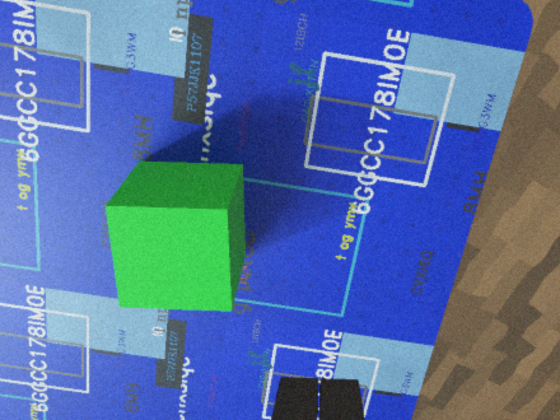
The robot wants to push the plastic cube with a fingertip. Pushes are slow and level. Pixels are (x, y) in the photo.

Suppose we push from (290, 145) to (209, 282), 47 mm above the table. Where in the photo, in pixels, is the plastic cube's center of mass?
(183, 233)

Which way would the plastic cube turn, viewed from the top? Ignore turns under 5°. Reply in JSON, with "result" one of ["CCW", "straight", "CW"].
{"result": "CW"}
